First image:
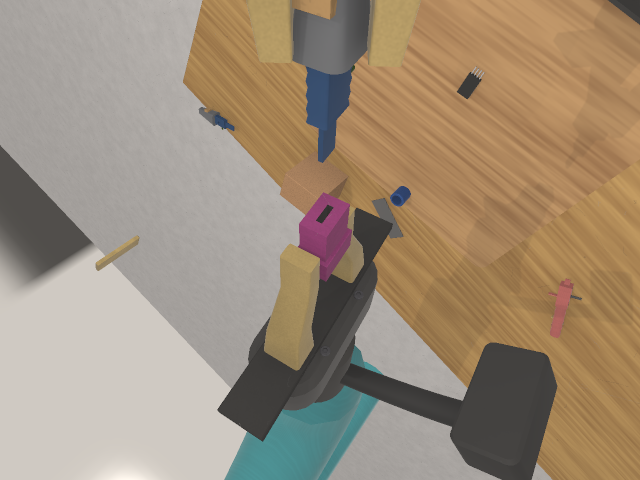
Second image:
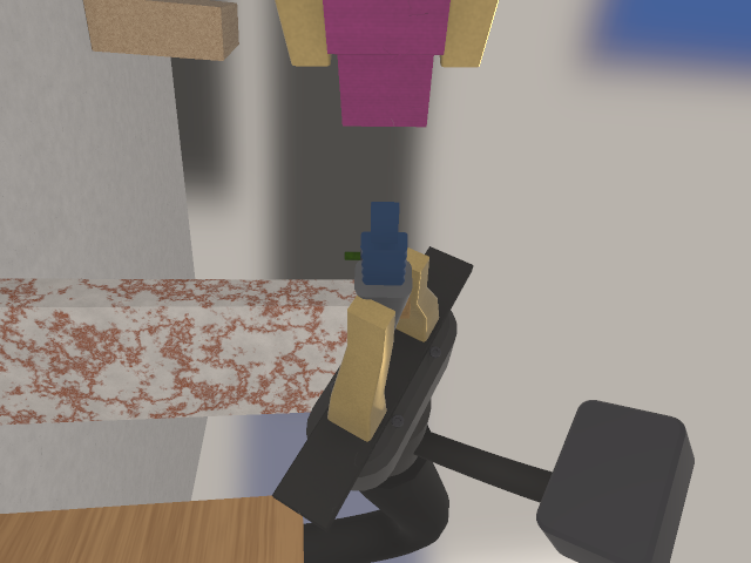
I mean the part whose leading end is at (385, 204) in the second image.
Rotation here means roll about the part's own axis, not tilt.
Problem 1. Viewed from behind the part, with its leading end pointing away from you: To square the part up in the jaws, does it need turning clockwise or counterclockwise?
Counterclockwise

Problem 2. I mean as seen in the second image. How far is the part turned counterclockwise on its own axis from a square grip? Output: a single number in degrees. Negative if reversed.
28

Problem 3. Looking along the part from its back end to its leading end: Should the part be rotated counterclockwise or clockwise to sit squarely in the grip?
Counterclockwise

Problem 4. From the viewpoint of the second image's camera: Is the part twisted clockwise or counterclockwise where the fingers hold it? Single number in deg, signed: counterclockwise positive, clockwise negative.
28
